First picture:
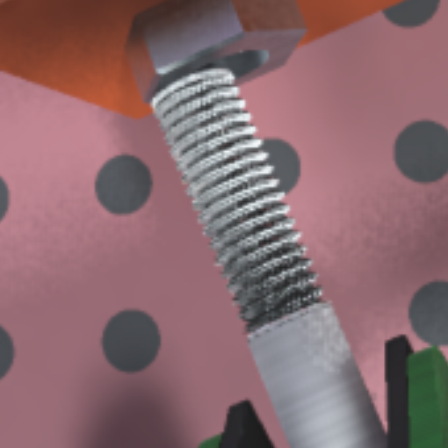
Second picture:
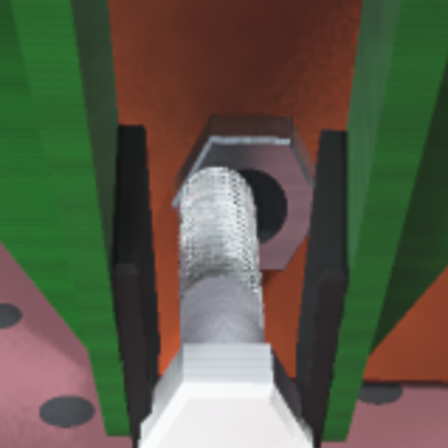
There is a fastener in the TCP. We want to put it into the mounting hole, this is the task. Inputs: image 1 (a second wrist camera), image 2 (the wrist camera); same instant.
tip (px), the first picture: (191, 87)
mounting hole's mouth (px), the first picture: (226, 70)
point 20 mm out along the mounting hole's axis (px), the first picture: (306, 279)
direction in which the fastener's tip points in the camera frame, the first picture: [-0.40, -0.88, 0.24]
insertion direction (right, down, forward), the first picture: [-0.37, -0.90, 0.24]
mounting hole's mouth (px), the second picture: (248, 208)
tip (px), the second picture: (216, 203)
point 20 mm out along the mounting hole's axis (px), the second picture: (248, 306)
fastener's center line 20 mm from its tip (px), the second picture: (220, 301)
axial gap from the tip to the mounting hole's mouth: 0.3 mm
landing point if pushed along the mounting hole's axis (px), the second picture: (216, 202)
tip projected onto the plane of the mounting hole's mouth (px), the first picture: (190, 84)

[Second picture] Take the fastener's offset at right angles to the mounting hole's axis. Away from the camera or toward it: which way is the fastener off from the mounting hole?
toward

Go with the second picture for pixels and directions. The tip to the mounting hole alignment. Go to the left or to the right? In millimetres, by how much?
right, 3.4 mm

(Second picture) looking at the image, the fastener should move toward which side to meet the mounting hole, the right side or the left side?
the right side

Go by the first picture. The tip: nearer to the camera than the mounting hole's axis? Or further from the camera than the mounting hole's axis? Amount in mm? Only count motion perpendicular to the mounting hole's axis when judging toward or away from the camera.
further, 0.2 mm

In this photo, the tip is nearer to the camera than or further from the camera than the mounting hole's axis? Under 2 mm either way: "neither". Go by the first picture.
neither
